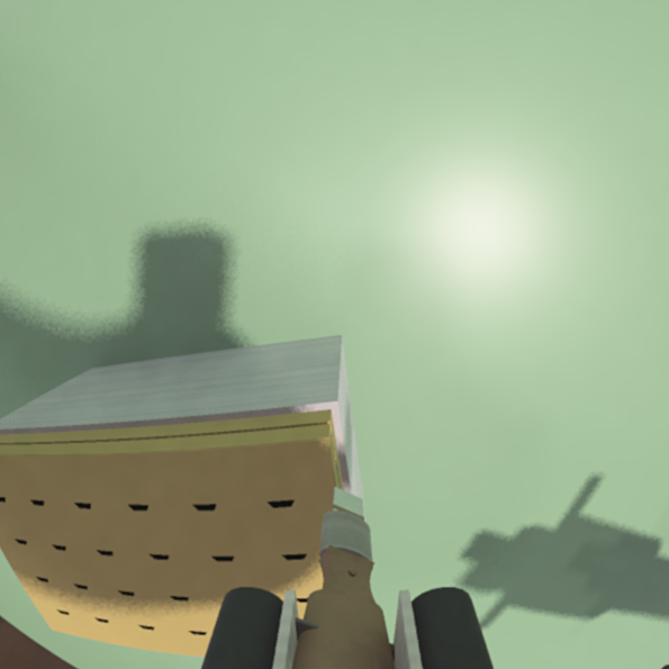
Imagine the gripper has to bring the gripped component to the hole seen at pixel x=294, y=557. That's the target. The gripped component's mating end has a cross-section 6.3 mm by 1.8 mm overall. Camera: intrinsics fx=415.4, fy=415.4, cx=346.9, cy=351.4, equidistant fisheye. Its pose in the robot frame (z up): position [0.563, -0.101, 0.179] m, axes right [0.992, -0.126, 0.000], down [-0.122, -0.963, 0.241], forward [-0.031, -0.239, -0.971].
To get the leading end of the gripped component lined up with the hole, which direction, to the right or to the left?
Left

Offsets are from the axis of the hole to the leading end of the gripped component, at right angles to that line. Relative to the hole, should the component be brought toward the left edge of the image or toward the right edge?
It should be brought toward the left edge.

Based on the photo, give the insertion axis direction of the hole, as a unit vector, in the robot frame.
[0.00, 0.00, -1.00]

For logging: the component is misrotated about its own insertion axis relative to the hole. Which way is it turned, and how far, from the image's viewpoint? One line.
clockwise 36 degrees

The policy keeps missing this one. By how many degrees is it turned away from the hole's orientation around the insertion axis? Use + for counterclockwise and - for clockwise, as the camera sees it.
-36°

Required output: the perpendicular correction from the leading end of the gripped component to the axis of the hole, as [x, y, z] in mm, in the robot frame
[-16.6, -26.1, 0.0]

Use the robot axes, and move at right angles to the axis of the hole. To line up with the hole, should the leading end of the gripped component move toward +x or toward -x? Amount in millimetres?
16.6 mm -x

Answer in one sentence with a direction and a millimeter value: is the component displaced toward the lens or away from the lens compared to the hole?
It is displaced 29.3 mm toward the lens.

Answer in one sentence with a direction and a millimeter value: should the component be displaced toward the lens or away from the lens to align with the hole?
It should be displaced 29.3 mm away from the lens.

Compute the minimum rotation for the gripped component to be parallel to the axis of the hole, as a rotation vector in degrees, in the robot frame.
[0, 0, 0]
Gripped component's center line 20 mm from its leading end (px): x=346, y=566
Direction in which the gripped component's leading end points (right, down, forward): [0.00, -0.24, 0.97]
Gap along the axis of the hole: 12.7 mm
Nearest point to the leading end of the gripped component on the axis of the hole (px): x=289, y=592
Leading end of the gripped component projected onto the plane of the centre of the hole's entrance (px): x=346, y=464
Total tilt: 0°
